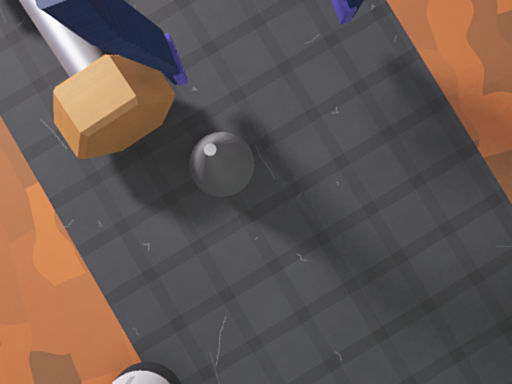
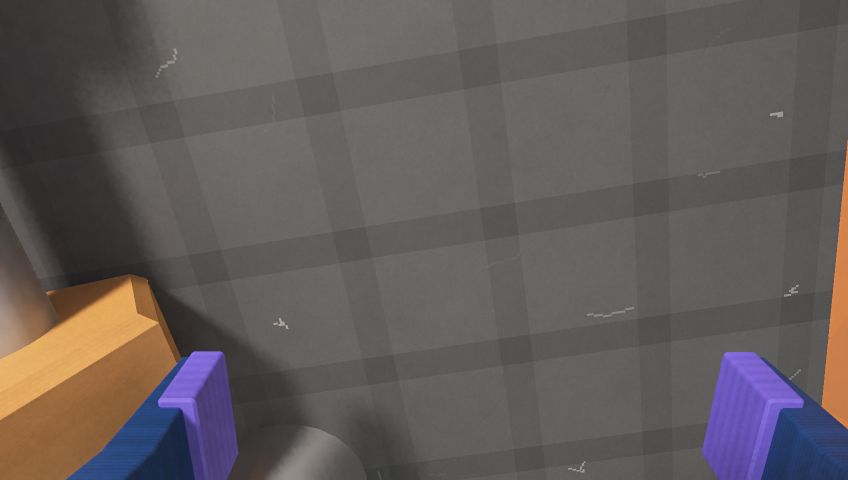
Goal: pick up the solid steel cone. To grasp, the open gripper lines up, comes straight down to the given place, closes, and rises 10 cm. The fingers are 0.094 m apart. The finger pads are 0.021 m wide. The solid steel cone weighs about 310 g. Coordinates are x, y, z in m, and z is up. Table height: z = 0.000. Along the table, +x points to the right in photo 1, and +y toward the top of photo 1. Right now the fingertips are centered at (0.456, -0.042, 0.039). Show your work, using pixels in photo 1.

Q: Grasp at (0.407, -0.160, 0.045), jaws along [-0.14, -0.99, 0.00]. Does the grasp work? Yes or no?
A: Open fingertips: (157, 325) and (181, 157)
Their height above the table: 0.045 m
Way in: a finger hits the solid steel cone at (200, 152).
Answer: No
